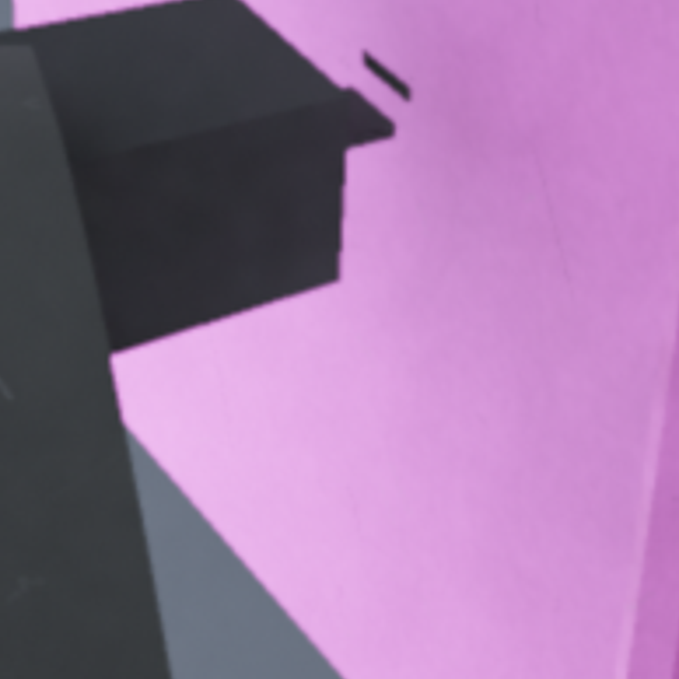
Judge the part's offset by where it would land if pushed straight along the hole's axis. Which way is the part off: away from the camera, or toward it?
toward

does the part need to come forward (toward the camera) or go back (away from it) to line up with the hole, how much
back, 2.8 mm

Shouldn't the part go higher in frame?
Yes

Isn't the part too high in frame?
No

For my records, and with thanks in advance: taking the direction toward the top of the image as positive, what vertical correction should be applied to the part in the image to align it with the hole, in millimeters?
+1.5 mm
